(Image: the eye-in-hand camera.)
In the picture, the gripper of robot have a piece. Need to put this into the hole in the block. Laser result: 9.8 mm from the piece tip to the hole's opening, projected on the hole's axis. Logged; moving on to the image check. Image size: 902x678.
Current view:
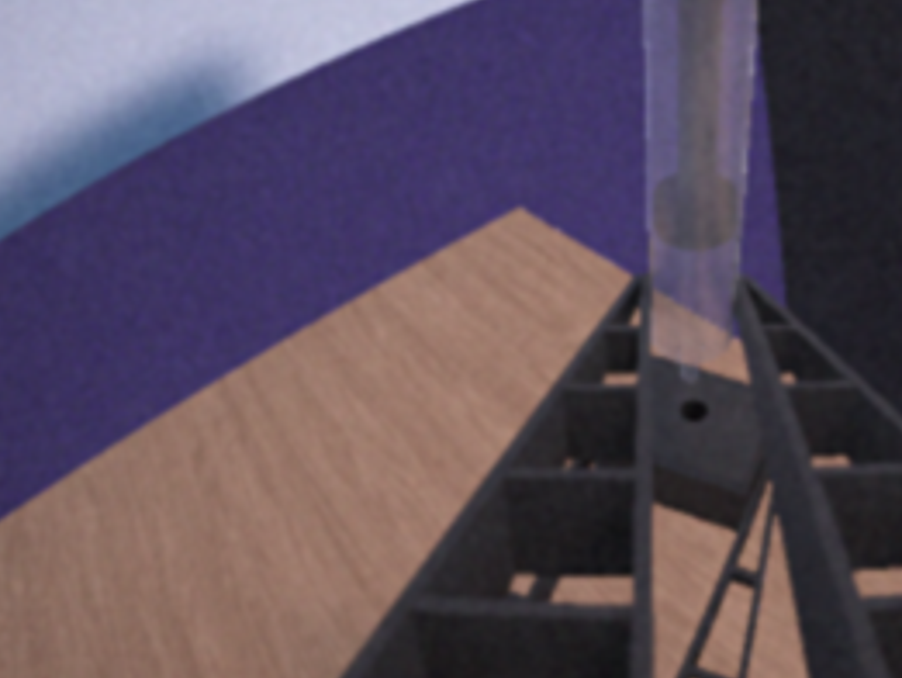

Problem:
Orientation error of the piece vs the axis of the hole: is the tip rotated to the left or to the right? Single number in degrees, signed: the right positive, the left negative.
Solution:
0

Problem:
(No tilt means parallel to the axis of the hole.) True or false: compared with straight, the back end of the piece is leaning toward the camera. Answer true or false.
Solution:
true

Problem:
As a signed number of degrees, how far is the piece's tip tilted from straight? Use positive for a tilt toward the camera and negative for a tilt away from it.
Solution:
-3°
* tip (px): x=689, y=374
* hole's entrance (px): x=694, y=410
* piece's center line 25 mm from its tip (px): x=693, y=285
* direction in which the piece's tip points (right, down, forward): [0.02, 0.70, 0.72]
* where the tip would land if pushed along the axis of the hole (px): x=688, y=406
